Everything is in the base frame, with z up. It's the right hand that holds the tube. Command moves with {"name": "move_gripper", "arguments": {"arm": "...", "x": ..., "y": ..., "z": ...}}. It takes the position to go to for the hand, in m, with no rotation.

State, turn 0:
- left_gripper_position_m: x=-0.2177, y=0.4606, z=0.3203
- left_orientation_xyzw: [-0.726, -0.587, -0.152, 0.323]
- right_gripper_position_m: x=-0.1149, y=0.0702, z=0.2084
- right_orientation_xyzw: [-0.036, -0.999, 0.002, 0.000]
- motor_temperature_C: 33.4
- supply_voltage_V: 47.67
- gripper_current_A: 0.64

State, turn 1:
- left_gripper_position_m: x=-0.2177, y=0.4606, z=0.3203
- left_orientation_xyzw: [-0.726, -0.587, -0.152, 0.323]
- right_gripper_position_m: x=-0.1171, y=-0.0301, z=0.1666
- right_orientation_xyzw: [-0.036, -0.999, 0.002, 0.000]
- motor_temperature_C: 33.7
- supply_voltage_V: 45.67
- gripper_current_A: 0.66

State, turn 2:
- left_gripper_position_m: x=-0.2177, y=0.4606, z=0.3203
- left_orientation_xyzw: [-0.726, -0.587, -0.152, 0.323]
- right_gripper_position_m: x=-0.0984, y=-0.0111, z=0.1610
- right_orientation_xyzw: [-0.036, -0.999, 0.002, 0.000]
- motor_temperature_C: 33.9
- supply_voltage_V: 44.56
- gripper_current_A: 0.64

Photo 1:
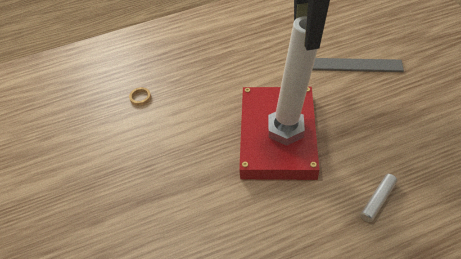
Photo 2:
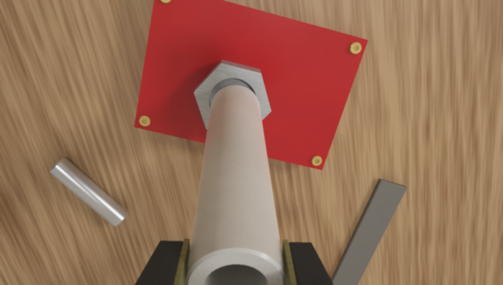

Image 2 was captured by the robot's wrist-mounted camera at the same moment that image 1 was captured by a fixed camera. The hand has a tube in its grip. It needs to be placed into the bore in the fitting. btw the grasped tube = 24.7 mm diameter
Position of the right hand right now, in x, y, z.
x=-0.0984, y=-0.0111, z=0.1610

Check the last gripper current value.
0.64 A
